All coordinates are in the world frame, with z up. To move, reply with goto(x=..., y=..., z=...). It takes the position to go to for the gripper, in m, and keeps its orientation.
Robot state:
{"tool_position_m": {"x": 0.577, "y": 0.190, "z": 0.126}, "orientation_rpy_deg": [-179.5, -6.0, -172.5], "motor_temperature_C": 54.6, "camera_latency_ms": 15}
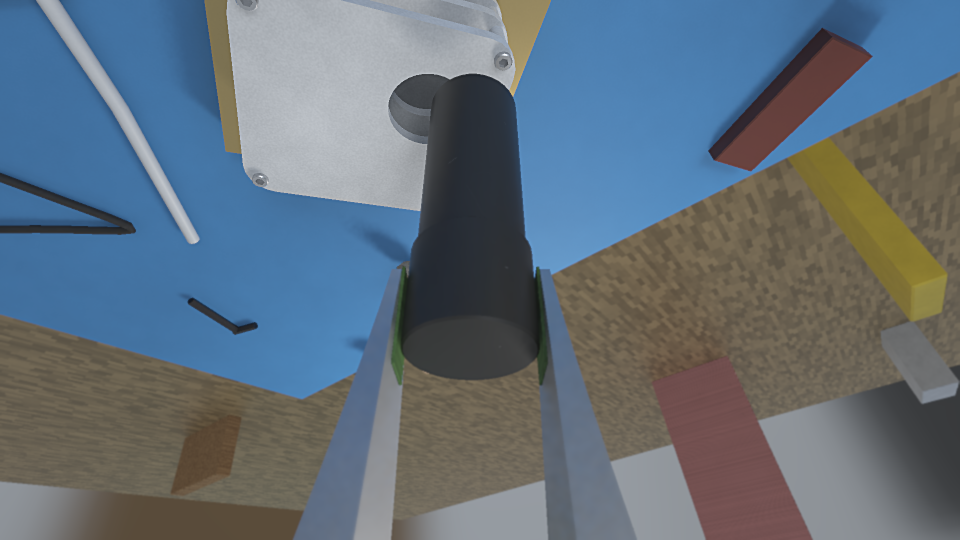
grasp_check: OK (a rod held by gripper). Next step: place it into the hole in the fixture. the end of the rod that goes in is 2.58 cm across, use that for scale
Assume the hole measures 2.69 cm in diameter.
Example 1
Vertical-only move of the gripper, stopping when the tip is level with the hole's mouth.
goto(x=0.577, y=0.190, z=0.113)
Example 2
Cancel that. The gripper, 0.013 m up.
goto(x=0.577, y=0.190, z=0.139)
